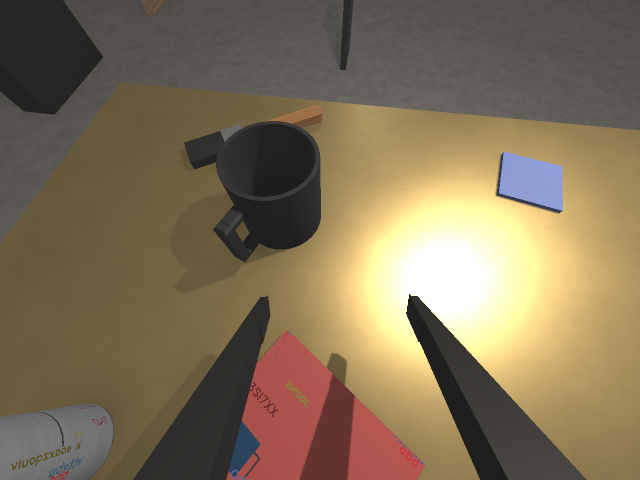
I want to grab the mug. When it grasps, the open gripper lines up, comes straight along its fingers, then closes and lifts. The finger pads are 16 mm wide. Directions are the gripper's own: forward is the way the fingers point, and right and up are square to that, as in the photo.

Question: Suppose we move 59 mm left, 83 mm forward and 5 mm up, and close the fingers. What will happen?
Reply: It's held firmly, and lifts cleanly.
